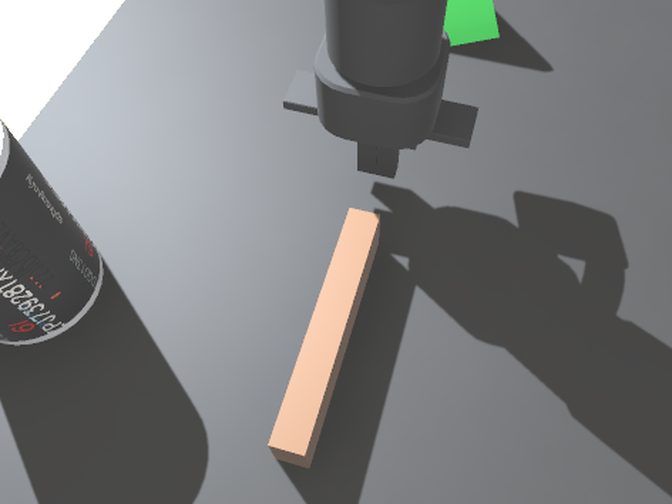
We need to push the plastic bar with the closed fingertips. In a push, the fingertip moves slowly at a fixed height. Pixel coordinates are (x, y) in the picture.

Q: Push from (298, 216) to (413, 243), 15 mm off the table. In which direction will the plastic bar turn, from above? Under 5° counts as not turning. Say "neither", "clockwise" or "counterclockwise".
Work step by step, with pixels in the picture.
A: In the picture, it goes mostly right.
The center of mass is at (330, 330).
The push's line passes above the center of mass.
Pushing right, above the center of mass, turns it clockwise.
Answer: clockwise
